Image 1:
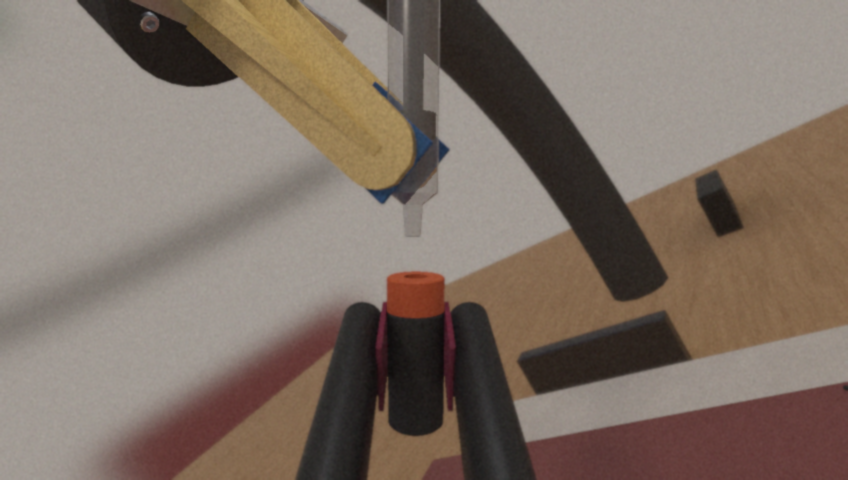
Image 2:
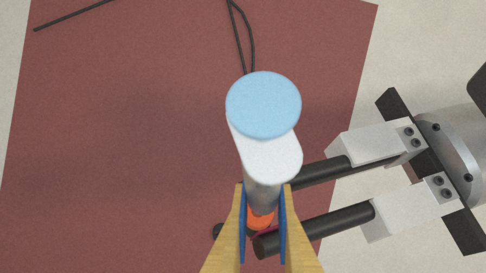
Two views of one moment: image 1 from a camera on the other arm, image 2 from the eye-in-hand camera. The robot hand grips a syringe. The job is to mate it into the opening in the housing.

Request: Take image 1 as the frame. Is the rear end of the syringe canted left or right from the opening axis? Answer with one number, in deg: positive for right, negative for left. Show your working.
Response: Tip at [412, 236]
50 mm back along its center line: [413, 33]
If it were straight, that would be at [412, 30]
The difference has a component of 1.5 px right
At about 4.1 px/mm, that's 1.5 / 4.1 = 0.4 mm
Its rear end leans asin(0.4 / 50) = 0° that way
Final answer: 0
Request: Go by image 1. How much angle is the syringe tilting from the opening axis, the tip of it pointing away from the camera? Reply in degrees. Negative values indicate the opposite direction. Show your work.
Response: If it were straight, the syringe would be seen about 84° from end-on
It's seen about 86° from end-on
Its rear end leans 86 - 84 = 2° away from the camera, so its tip points toward the camera
Final answer: -2
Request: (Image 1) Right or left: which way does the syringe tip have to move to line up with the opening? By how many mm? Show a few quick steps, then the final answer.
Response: Tip at [412, 236], opening at [415, 276]
Gap along the axis ≈ 10.9 mm
Pushed straight in, it lands at [412, 277]
Its miss has a component of 2.8 px left
Scale that way ≈ 3.79 px/mm
Offset = 2.8 / 3.79 = 0.7 mm
Final answer: right, 0.7 mm
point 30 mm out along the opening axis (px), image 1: [415, 161]
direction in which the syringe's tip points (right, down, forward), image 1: [-0.01, 0.99, 0.11]
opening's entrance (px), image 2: [257, 210]
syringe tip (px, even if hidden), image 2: [262, 206]
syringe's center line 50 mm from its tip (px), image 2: [262, 171]
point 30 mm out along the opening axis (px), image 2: [259, 195]
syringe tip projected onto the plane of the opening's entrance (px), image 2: [261, 211]
